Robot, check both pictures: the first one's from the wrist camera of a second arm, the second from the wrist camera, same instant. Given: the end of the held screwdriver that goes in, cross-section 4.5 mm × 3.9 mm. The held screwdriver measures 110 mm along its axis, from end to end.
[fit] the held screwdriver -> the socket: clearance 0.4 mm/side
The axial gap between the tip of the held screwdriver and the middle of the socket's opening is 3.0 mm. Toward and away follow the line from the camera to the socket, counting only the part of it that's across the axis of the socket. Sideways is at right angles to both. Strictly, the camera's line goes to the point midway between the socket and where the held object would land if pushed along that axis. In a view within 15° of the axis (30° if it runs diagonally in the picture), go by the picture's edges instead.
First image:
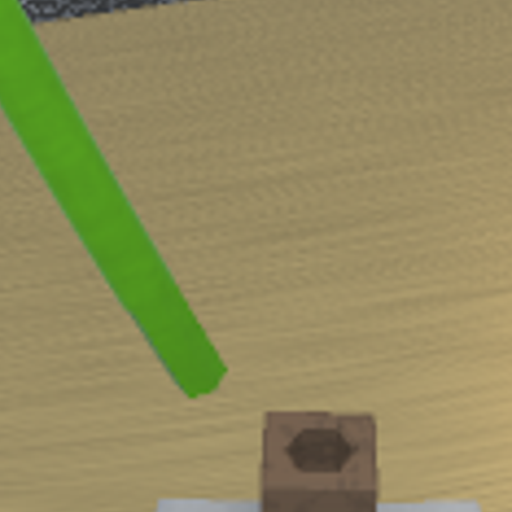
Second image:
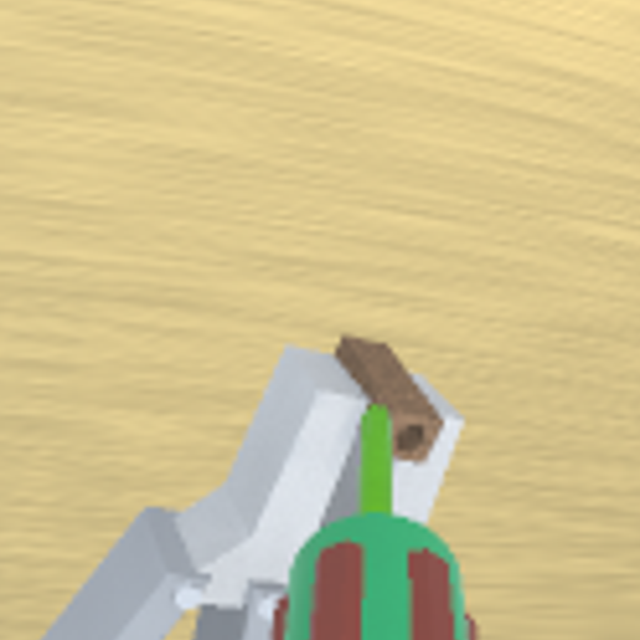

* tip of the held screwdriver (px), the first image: (203, 380)
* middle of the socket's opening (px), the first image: (319, 446)
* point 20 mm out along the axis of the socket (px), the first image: (321, 244)
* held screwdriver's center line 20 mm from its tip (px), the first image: (84, 186)
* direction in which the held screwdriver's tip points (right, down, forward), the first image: [0.35, 0.80, 0.48]
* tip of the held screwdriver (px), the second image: (376, 417)
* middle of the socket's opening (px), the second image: (411, 439)
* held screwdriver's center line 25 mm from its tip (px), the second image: (375, 497)
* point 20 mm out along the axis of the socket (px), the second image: (460, 512)
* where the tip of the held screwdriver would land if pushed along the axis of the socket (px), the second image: (370, 407)
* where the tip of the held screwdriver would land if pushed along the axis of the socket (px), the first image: (206, 405)
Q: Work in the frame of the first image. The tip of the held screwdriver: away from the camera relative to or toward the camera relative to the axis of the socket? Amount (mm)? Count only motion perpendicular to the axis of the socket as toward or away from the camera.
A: away, 4.9 mm
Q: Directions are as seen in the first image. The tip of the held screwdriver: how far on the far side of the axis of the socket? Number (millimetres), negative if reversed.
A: +4.9
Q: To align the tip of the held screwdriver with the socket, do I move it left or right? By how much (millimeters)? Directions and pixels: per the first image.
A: right, 8.9 mm
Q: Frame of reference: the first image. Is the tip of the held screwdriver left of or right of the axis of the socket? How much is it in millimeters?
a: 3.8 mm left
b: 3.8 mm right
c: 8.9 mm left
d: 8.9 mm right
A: c
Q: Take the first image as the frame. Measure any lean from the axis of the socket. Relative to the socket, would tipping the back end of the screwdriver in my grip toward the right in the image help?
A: Yes
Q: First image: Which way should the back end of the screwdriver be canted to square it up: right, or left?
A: It should be canted right.
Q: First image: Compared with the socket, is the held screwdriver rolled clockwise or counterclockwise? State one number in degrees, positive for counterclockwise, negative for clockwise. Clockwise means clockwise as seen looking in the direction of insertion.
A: +8
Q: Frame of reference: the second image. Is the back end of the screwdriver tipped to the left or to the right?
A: left
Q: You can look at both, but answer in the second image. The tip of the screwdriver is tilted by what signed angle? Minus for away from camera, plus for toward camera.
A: -16°
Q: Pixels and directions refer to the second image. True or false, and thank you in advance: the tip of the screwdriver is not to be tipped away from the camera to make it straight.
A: True
